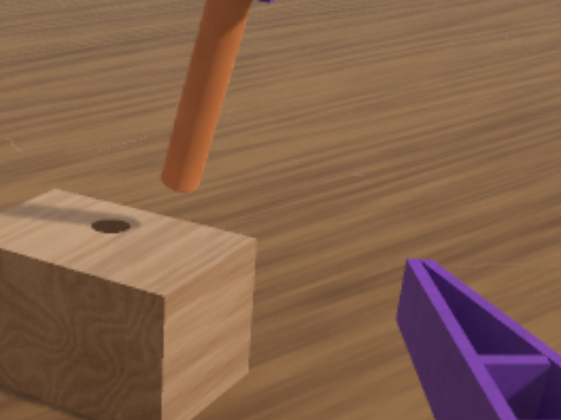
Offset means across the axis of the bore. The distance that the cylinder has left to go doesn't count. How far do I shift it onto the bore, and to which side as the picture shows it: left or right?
16 mm to the left

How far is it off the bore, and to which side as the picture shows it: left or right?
16 mm to the right

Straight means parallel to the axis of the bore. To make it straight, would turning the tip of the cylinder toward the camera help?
Yes

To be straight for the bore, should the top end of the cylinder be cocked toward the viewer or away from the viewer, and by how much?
Away from the viewer, 19.4°

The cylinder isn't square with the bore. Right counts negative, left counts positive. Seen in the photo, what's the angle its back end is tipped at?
-9.9°

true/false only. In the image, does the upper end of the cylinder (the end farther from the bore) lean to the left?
false

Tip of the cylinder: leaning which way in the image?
Left

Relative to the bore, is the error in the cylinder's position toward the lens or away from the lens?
Toward the lens
